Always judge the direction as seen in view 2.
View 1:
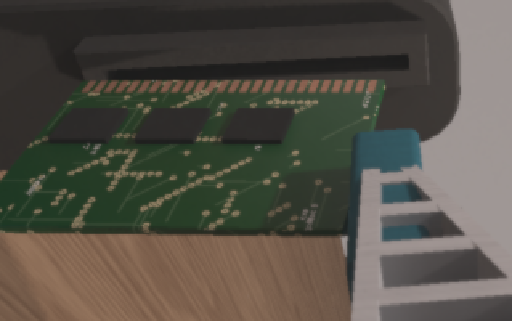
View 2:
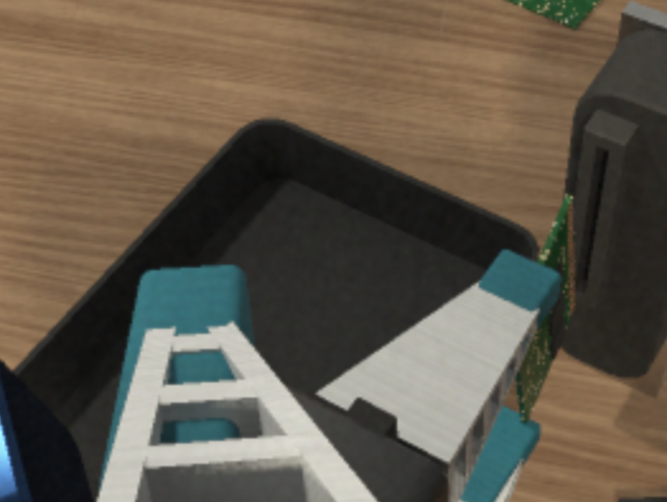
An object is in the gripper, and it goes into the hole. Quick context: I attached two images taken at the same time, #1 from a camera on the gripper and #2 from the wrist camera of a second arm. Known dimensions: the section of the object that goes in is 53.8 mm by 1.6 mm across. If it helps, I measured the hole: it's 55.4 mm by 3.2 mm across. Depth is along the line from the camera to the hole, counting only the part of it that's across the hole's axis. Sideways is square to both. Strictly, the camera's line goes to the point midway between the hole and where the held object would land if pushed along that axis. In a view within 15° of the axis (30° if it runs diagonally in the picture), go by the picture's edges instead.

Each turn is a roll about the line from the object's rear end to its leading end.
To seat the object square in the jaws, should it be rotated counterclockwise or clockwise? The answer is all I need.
clockwise
